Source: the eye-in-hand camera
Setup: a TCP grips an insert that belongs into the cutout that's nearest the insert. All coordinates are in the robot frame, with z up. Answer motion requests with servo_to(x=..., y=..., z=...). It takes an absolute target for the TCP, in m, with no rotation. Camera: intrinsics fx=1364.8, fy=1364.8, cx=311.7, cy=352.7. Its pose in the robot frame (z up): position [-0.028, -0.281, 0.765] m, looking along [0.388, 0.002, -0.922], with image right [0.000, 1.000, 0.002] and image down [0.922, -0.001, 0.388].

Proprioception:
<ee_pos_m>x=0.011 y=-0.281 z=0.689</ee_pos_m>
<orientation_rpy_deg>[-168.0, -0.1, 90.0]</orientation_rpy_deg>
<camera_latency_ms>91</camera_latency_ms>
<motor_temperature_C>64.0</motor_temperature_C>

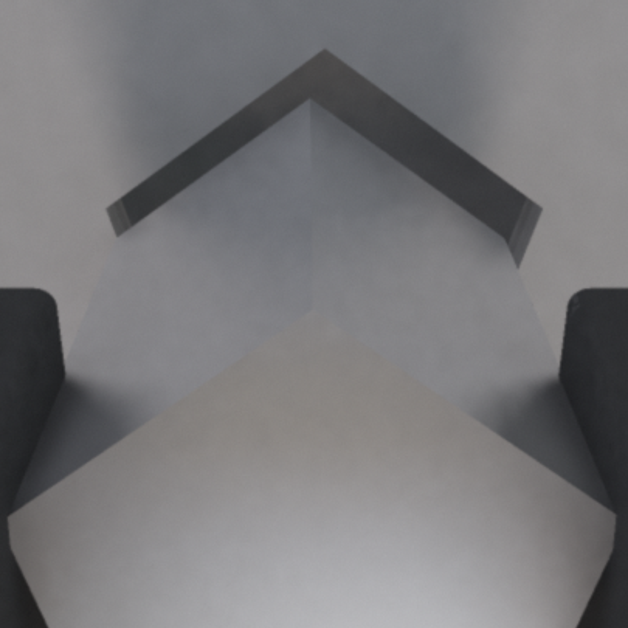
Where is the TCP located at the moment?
x=0.011 y=-0.281 z=0.689
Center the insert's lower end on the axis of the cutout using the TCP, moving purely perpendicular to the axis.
servo_to(x=0.011, y=-0.280, z=0.689)
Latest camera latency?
91 ms
